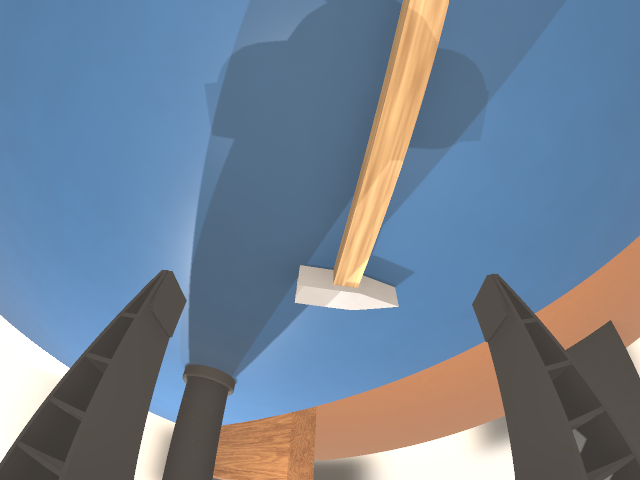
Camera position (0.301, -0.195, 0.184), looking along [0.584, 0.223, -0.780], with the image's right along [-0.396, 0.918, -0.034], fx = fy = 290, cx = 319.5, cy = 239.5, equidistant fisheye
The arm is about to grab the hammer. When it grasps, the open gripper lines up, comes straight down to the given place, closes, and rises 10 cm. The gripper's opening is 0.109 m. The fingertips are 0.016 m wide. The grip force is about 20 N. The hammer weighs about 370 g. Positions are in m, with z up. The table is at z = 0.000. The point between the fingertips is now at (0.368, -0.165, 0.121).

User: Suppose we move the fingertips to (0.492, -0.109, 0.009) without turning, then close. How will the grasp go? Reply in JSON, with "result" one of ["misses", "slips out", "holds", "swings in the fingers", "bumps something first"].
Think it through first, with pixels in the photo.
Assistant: Open fingertips: (272, 295) and (387, 297)
Their height above the table: 0.009 m
Way in: a finger hits the hammer at (391, 304).
Answer: {"result": "bumps something first"}
